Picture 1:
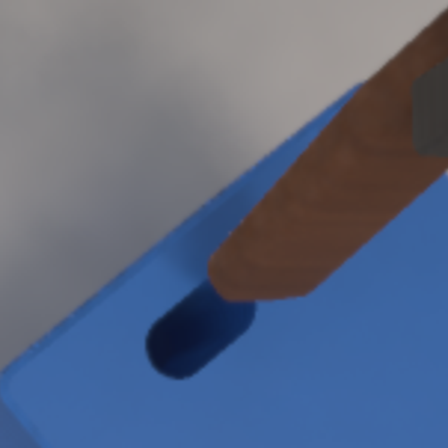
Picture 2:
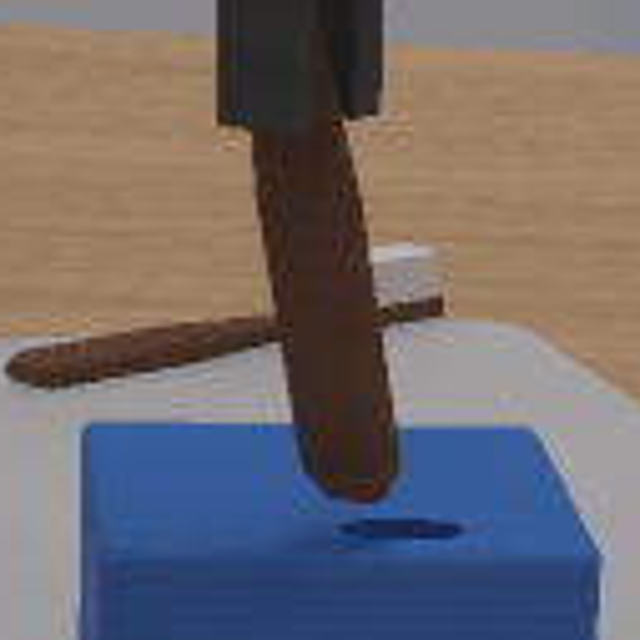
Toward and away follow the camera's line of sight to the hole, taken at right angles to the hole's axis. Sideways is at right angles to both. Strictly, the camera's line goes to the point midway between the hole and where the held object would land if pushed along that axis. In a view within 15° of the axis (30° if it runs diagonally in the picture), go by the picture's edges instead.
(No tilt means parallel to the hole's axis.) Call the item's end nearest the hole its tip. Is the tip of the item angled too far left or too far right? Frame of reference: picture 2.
Too far right
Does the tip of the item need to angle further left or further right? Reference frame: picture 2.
Further left
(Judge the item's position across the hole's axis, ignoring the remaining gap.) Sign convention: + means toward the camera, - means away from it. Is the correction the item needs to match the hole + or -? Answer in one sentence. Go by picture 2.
The correction is -.
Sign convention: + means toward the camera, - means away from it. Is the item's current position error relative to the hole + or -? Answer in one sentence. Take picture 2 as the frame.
The error is +.
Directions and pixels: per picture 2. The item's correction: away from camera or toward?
Away from the camera.
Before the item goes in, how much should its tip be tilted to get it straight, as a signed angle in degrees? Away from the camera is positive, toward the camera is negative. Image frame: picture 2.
-9°
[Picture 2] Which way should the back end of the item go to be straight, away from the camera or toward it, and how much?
Away from the camera, 9 degrees.
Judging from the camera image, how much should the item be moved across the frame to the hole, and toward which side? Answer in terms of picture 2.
5.7 mm toward the right
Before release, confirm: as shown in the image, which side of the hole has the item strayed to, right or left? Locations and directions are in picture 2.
Left
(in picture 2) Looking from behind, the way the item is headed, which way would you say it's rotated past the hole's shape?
Clockwise.
